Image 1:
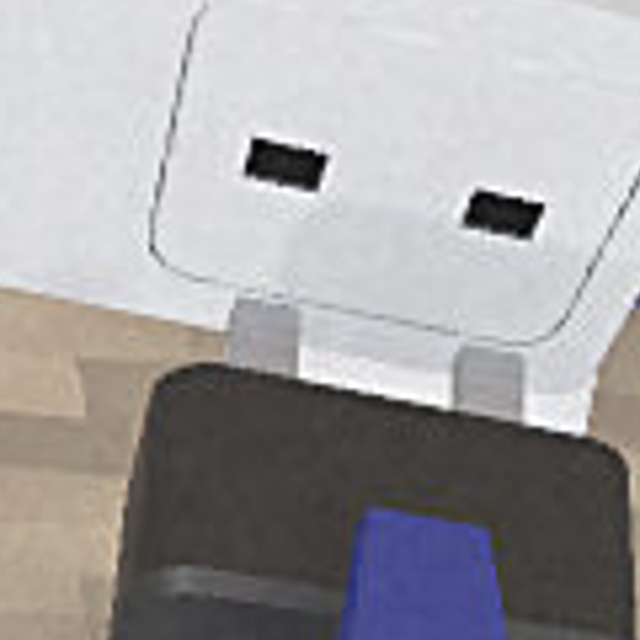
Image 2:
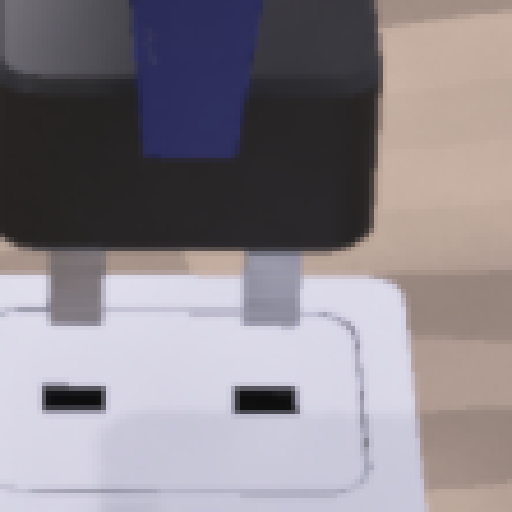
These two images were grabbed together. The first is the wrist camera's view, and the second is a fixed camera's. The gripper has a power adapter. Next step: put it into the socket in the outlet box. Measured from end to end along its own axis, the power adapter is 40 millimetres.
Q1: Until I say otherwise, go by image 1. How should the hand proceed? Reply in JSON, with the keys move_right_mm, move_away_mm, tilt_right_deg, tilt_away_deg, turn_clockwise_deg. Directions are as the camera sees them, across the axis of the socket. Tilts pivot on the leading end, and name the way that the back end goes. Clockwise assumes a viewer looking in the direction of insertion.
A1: {"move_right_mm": 1.4, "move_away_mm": -4.4, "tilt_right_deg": 0, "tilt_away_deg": 0, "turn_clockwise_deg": 0}
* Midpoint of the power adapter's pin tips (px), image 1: (377, 335)
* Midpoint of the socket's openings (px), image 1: (395, 190)
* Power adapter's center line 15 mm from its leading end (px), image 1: (373, 461)
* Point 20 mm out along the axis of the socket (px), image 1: (391, 348)
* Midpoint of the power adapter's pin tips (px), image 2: (172, 318)
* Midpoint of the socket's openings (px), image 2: (169, 399)
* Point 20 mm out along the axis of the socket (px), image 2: (175, 255)
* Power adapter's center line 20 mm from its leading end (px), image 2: (178, 170)
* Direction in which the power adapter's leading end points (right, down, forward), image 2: [0.01, 0.82, 0.58]
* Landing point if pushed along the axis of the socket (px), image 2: (168, 423)
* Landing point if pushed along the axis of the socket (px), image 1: (380, 223)
